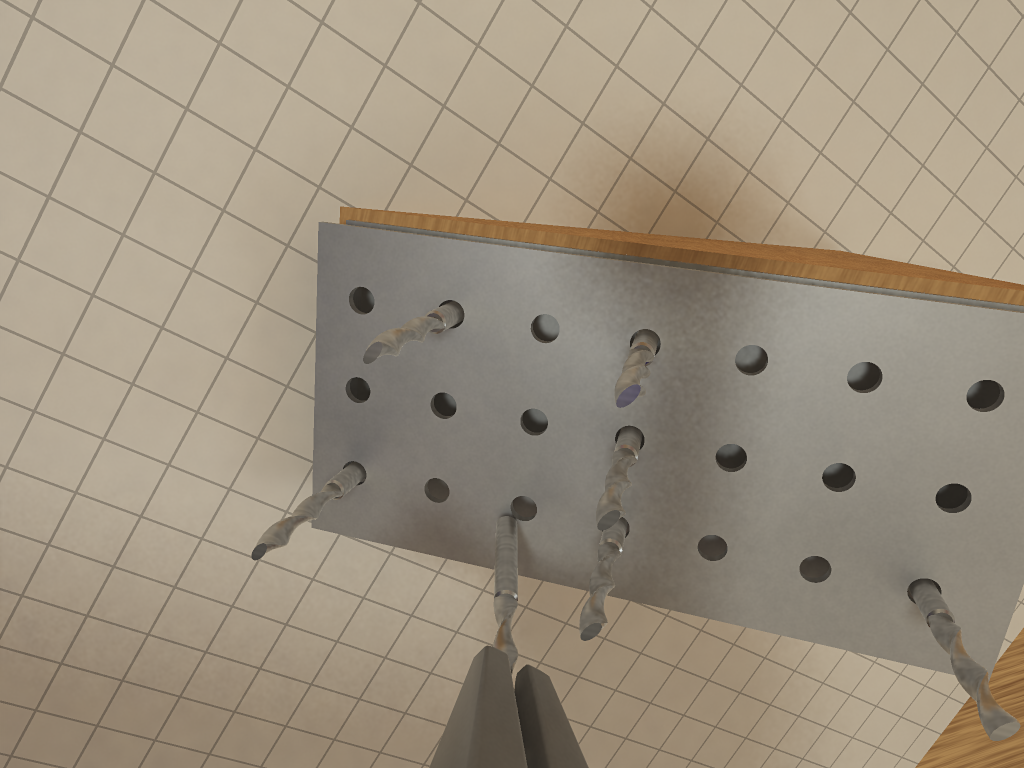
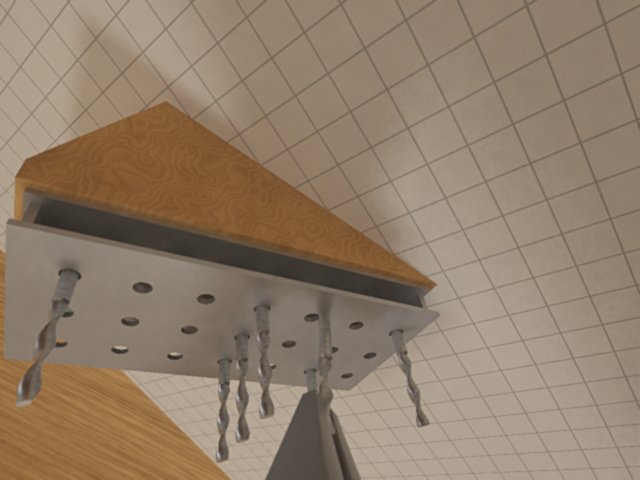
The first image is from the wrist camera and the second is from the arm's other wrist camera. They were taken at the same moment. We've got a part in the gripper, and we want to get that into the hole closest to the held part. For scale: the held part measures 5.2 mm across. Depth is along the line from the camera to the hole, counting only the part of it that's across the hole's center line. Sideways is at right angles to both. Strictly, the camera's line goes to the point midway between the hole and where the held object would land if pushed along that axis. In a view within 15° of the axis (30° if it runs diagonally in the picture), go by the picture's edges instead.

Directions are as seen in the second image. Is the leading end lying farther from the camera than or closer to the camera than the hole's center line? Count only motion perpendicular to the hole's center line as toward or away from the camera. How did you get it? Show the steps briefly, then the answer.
The second image: leading end at (324, 315), hole at (311, 317)
The first image: leading end at (506, 523), hole at (523, 508)
Let g be the gap along the axis, d the offset away from the second image's camera, and s the offset to the right in the second image
s ≈ 5.4 mm
In the second image it looks -0.2 mm out along the axis: 0.85 g + 0.53 d - 0.01 s = -0.2
In the first image it looks 5.1 mm out along the axis: 0.47 g - 0.54 d + 0.7 s = 5.1
Solving: g = 0.9 mm, d = -1.7 mm
Answer: Closer
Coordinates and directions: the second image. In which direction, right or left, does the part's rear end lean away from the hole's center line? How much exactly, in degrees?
Left, 6°
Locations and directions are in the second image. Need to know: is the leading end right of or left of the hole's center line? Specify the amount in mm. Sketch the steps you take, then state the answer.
Leading end at (324, 315), hole at (311, 317)
Gap along the axis ≈ 0.8 mm
Pushed straight in, it lands at (324, 313)
Its miss has a component of 12.9 px right
Scale that way ≈ 2.38 px/mm
Offset = 12.9 / 2.38 = 5.4 mm
Answer: Right, 5.4 mm
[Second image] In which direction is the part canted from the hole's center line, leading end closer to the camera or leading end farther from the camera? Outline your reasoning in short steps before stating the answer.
If it were straight, the part would be seen about 58° from end-on
It's seen about 39° from end-on
Its rear end leans 58 - 39 = 19° closer to the camera, so its leading end points farther from the camera
Answer: Farther
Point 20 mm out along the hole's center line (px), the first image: (502, 547)
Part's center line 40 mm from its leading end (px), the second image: (325, 393)
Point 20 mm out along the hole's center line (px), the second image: (318, 361)
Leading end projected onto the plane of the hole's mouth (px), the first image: (507, 521)
